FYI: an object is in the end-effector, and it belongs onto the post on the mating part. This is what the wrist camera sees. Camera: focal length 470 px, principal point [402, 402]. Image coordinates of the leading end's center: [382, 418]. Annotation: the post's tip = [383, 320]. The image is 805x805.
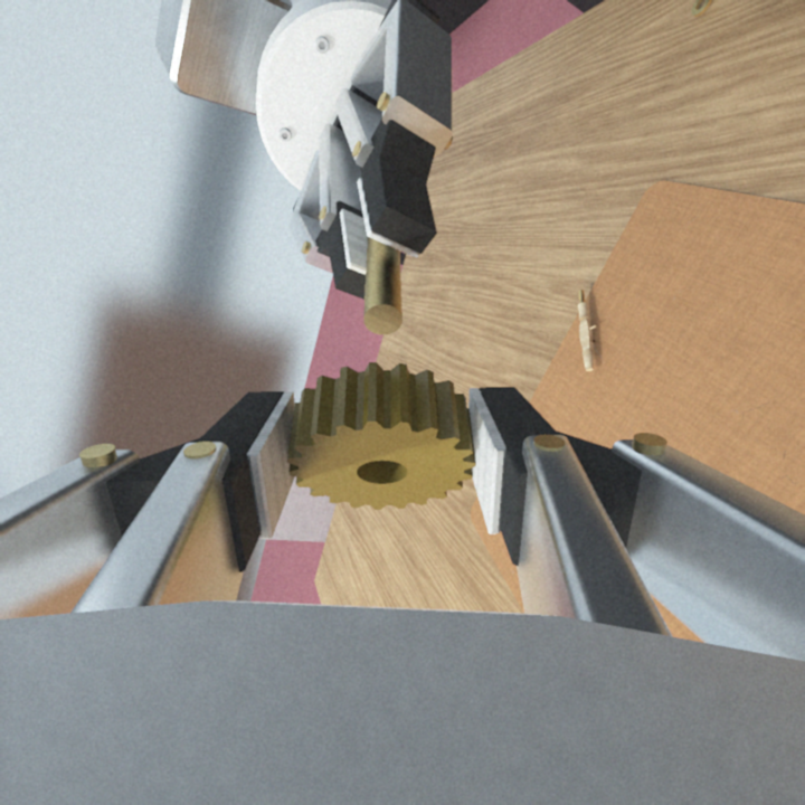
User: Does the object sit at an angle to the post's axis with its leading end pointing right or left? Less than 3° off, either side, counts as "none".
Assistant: none

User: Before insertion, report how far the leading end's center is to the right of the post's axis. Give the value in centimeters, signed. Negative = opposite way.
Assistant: 0.0

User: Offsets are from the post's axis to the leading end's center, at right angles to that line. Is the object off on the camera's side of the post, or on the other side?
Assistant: the other side

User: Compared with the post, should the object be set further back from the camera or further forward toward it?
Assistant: Further forward

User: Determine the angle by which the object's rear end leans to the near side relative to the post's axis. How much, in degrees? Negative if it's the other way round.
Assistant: -4.9

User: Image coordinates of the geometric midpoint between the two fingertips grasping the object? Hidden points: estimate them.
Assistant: [382, 425]

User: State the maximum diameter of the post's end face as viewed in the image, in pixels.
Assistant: 39

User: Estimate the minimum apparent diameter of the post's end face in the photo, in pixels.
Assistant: 30

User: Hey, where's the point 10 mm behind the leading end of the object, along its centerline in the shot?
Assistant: [382, 458]

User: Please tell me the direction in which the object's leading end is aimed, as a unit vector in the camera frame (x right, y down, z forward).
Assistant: [-0.02, -0.81, 0.58]

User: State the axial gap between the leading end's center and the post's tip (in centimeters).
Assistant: 2.8

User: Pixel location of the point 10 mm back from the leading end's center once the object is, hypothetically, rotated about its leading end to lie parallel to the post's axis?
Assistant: [382, 456]

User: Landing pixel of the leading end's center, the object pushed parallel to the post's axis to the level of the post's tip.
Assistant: [382, 333]

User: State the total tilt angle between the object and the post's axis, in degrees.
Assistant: 4.9
